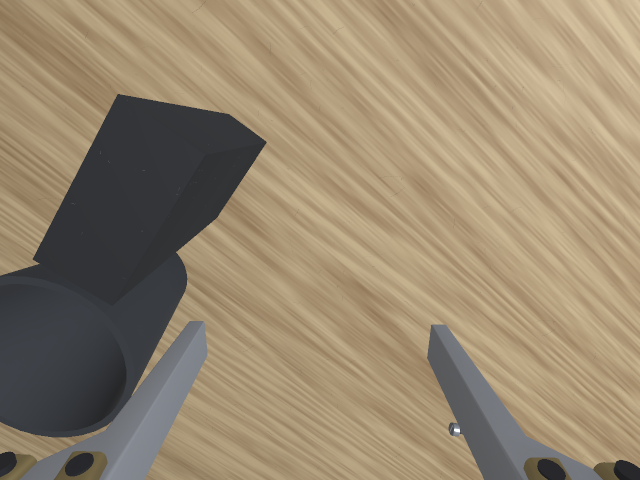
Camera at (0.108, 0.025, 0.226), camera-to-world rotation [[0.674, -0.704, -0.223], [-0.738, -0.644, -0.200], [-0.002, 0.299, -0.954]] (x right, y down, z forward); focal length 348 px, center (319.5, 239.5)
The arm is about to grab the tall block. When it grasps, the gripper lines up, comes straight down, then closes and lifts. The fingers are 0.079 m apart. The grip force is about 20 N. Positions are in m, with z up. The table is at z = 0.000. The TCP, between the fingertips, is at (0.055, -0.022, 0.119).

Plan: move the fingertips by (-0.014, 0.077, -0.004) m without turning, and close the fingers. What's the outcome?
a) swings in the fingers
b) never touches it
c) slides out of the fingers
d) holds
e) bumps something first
d

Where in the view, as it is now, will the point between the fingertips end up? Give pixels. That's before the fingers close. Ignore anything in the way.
(117, 225)

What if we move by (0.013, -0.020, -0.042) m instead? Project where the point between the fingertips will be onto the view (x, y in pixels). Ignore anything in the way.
(368, 295)

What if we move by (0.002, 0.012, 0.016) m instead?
(292, 342)
